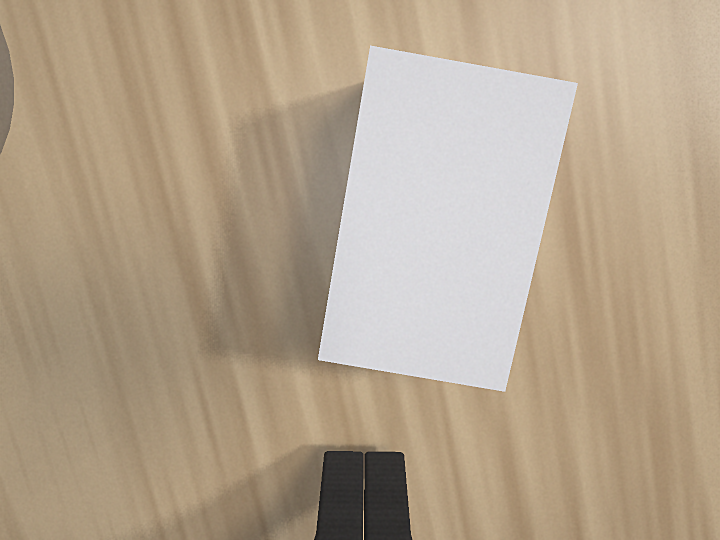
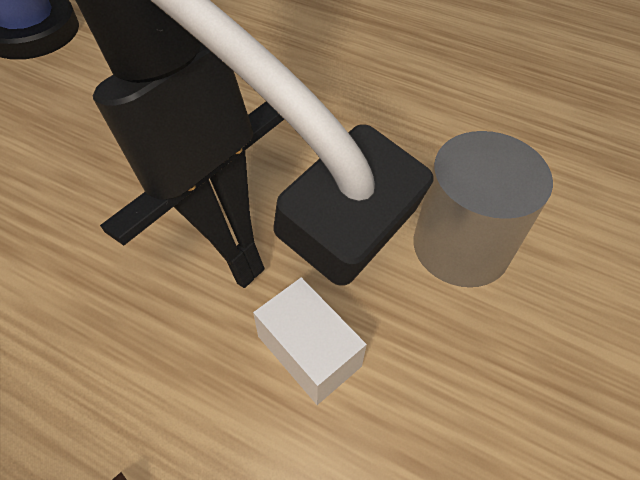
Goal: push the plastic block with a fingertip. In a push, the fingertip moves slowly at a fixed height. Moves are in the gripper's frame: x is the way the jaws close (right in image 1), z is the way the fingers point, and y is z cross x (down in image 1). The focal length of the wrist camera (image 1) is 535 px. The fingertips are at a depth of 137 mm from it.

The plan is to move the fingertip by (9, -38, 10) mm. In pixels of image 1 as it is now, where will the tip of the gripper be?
(401, 315)

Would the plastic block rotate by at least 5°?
No
